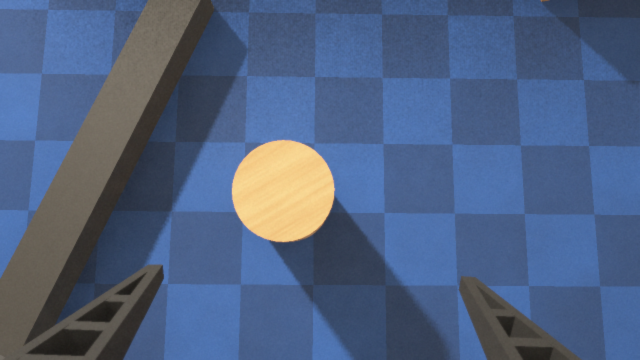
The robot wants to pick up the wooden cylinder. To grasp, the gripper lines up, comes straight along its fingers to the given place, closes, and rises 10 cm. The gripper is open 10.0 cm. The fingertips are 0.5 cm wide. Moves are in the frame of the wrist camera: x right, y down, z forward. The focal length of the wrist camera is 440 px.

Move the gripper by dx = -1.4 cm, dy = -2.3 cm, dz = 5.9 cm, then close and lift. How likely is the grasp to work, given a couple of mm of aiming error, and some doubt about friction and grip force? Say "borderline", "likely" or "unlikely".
likely

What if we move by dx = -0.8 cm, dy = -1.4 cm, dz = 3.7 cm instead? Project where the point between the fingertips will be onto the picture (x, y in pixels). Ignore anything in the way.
(294, 224)

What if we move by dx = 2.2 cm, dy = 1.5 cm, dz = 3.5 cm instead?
(366, 294)
